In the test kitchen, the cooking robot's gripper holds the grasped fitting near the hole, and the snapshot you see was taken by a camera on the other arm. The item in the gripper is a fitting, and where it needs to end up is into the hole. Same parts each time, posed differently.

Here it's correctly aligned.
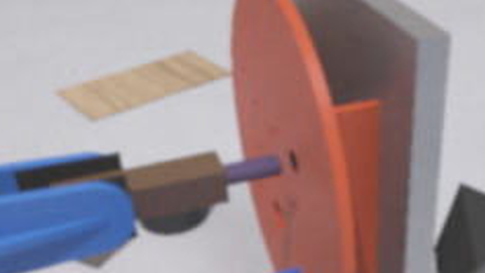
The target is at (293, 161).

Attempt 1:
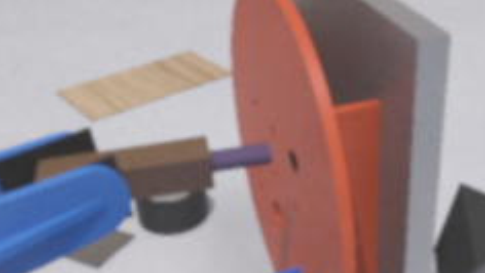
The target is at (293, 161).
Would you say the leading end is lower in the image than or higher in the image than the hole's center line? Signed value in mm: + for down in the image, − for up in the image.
-4.2

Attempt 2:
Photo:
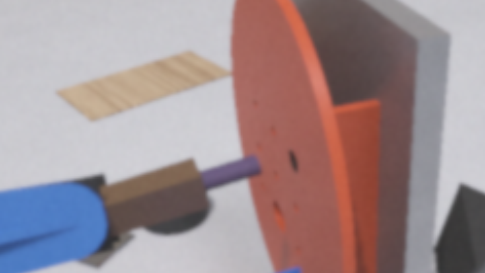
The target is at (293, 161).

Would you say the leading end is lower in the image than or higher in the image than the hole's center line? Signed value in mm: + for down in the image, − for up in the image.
-1.4

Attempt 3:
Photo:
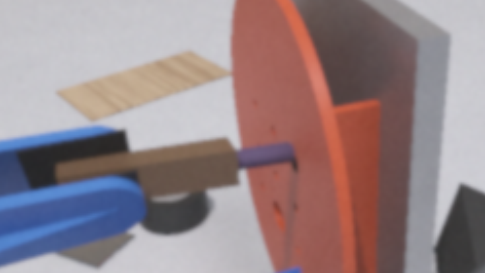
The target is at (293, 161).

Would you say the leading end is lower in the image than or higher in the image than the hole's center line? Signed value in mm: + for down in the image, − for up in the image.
-3.2

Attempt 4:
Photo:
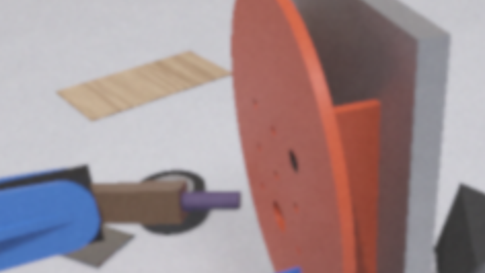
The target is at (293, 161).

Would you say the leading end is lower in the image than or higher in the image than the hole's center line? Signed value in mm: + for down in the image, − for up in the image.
9.1
